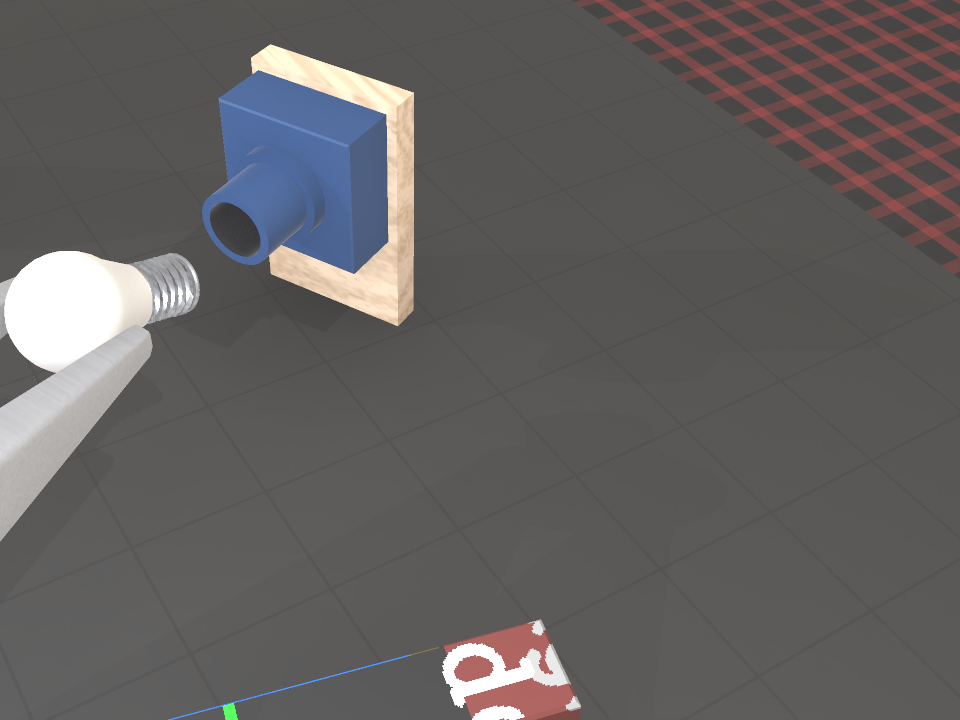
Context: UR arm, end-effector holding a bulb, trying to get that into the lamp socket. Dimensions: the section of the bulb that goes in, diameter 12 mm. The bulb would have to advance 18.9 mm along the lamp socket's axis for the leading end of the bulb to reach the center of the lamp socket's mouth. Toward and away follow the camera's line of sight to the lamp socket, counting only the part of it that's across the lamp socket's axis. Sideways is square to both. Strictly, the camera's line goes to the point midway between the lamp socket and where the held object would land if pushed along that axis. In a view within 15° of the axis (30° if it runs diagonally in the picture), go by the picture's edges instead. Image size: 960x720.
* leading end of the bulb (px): (179, 283)
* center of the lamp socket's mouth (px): (235, 229)
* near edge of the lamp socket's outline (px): (249, 217)
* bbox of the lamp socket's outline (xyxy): [209, 202, 260, 256]
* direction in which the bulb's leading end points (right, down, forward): [0.58, -0.25, 0.78]
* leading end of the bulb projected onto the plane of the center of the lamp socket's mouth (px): (240, 232)
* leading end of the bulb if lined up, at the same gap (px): (174, 280)

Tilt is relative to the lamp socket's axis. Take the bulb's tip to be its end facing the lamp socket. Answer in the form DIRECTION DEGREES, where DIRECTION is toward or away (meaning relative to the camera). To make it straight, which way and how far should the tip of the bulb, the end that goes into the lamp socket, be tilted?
toward 9

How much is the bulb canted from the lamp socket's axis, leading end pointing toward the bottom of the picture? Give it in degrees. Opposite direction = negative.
+19

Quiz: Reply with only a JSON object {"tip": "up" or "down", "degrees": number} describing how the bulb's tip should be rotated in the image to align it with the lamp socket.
{"tip": "up", "degrees": 19}

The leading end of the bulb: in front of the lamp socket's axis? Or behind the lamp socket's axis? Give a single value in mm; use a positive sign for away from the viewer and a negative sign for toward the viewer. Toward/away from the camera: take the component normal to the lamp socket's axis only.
-0.9

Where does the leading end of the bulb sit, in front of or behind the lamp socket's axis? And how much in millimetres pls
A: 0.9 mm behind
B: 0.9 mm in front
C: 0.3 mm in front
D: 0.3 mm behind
B
